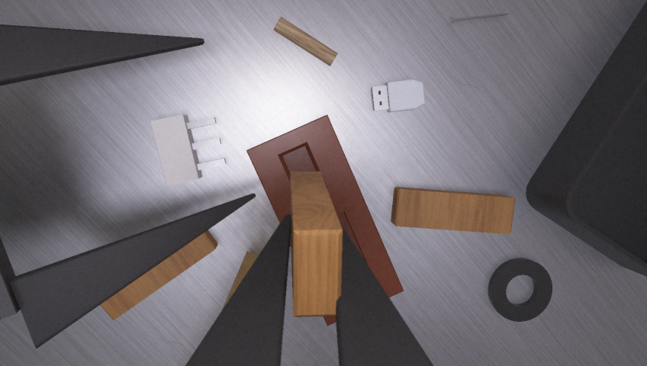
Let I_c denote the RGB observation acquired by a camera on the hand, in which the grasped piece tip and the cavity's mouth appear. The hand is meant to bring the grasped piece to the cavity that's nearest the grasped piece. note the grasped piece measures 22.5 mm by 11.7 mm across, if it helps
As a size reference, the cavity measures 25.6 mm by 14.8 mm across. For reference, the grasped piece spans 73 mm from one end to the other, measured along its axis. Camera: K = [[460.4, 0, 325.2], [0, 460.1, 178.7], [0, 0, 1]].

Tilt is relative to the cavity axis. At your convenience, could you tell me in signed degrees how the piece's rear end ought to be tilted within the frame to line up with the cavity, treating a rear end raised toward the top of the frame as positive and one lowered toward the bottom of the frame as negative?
+6°
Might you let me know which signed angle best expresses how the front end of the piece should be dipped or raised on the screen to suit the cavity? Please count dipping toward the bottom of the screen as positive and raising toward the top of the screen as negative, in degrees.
+6°
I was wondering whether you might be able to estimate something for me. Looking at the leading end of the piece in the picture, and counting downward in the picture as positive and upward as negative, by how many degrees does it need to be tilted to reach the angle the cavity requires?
+6°
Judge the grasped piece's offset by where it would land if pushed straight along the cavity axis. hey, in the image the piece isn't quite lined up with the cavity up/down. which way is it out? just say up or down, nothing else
down
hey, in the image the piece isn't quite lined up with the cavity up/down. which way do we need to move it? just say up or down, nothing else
up
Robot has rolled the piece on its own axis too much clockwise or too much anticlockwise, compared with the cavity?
clockwise
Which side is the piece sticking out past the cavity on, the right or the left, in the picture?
left
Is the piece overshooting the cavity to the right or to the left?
left
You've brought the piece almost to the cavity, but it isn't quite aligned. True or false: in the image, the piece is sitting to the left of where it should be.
True
